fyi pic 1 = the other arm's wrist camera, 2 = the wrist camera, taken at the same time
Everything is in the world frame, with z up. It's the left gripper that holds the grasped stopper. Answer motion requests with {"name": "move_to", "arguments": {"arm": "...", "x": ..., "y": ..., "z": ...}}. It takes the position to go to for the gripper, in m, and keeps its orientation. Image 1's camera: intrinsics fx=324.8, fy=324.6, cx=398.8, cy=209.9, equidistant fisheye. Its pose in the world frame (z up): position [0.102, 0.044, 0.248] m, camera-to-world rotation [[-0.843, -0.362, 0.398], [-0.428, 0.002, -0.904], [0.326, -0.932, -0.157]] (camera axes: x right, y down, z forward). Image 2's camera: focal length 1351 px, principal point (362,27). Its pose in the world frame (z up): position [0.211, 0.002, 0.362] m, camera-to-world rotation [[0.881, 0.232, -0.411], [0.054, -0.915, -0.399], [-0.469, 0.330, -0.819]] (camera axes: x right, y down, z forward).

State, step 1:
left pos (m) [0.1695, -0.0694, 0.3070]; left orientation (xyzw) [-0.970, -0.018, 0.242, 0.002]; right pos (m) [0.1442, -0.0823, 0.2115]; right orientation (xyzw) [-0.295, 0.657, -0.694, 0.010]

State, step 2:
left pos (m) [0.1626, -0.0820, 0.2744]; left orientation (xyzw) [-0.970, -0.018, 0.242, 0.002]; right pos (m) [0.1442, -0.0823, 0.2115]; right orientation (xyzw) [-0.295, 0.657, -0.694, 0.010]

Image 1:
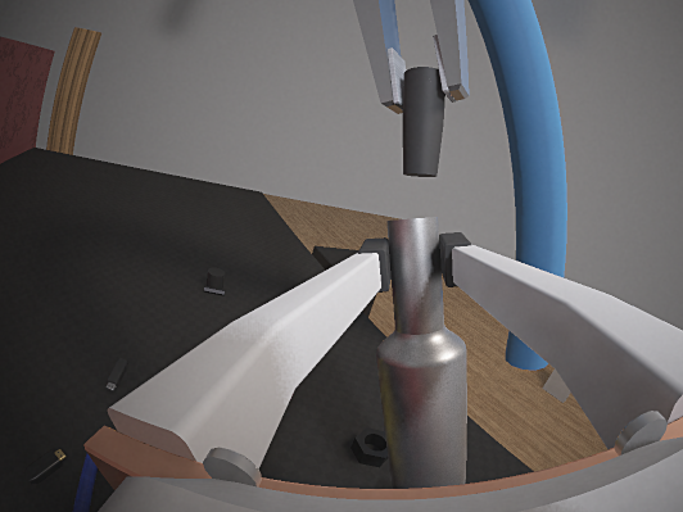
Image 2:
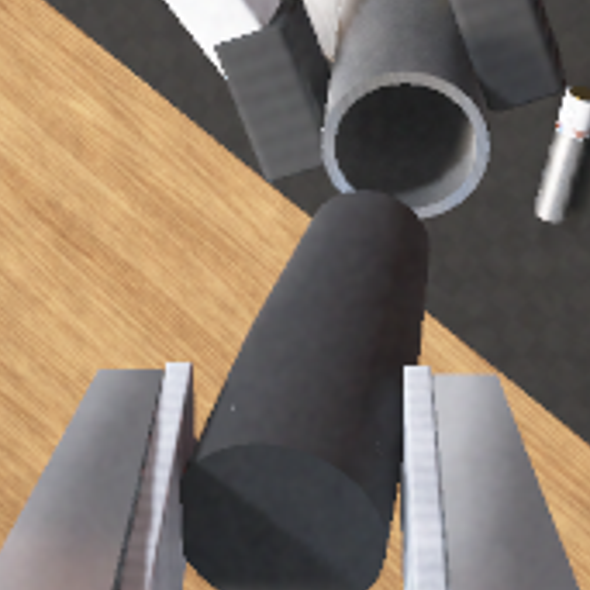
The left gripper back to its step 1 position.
{"name": "move_to", "arguments": {"arm": "left", "x": 0.1695, "y": -0.0694, "z": 0.3070}}
